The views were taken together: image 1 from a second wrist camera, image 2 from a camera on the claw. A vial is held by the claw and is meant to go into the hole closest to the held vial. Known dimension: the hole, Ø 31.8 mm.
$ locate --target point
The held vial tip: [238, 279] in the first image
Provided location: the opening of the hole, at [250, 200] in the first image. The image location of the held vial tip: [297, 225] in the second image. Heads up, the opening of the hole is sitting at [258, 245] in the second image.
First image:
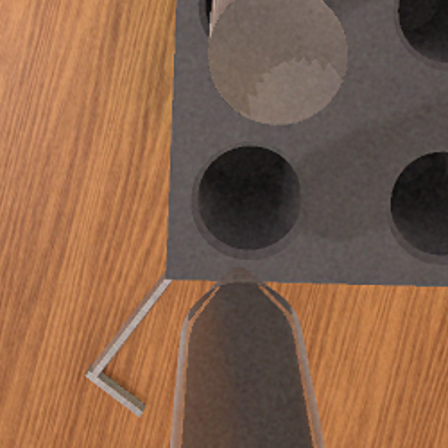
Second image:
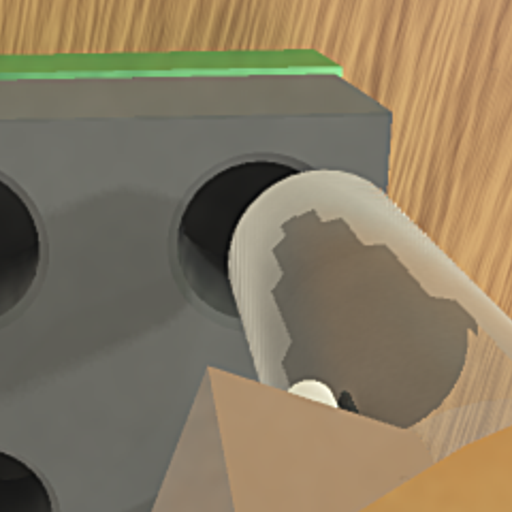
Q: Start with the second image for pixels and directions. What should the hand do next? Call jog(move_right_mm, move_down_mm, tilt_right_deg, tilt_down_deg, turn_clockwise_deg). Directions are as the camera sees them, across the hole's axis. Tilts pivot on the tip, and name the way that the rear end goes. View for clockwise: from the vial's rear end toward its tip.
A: jog(-3.8, 9.6, 0, 0, 0)
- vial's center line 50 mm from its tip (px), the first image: [246, 434]
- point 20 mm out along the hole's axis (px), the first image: [253, 234]
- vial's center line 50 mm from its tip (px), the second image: [346, 308]
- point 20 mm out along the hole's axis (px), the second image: [269, 271]
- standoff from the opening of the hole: 24.9 mm
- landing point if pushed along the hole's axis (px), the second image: [280, 195]
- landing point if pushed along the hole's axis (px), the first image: [235, 232]
